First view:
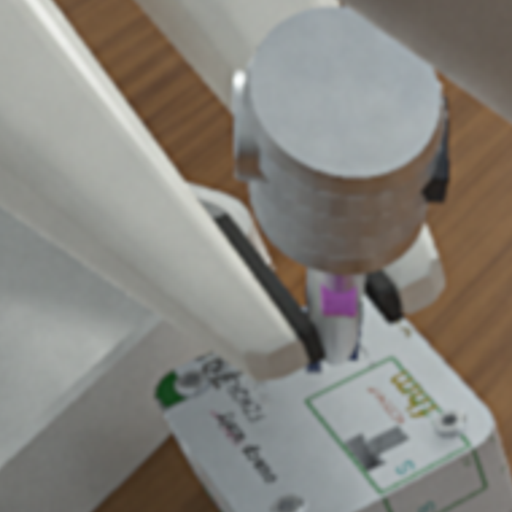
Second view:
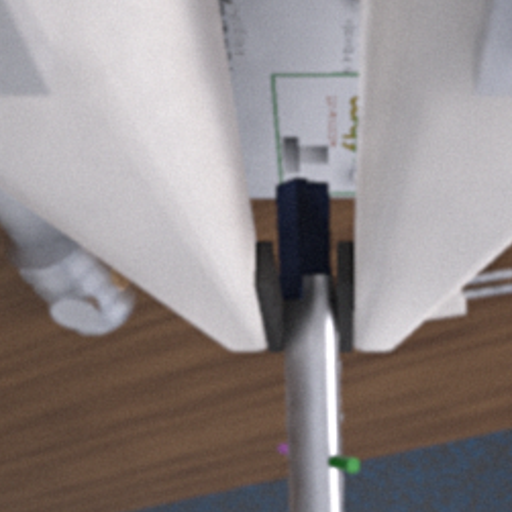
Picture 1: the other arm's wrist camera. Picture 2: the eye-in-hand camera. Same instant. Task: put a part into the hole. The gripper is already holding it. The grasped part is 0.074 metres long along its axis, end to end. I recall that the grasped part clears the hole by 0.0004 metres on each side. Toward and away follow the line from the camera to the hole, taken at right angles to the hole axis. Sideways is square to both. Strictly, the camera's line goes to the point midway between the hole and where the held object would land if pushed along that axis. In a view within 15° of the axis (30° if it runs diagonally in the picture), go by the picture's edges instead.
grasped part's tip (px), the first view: (331,350)
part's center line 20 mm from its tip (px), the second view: (309,325)

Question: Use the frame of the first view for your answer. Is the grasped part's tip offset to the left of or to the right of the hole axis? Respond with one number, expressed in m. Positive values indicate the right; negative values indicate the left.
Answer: -0.0011

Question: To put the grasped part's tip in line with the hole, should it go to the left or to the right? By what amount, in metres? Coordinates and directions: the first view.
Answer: 0.0011 m right
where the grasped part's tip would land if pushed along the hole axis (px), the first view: (358,415)
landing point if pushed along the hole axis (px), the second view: (305,118)

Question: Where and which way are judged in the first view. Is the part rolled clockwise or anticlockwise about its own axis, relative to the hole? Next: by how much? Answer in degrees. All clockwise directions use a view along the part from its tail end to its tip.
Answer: 29.3° clockwise

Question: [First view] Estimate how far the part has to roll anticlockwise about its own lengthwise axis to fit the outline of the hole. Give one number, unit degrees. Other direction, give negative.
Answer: 29.3
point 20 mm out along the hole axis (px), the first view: (335,337)
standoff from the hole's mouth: 0.0124 m

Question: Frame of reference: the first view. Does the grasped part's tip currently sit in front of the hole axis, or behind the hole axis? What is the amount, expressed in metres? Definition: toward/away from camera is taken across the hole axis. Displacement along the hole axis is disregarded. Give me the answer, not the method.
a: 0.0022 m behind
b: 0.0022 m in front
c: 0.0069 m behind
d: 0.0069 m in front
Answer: c

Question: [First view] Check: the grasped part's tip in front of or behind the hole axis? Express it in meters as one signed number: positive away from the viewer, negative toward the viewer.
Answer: 0.0069
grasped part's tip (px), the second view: (305,182)
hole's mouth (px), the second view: (305,155)
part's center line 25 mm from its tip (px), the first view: (335,285)
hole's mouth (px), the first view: (379,444)
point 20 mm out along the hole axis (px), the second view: (304,257)

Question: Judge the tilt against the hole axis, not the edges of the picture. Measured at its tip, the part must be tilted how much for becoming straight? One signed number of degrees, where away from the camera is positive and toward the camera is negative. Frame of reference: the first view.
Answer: -33.6°

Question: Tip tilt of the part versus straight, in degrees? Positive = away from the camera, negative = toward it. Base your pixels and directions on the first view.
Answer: +33.6°
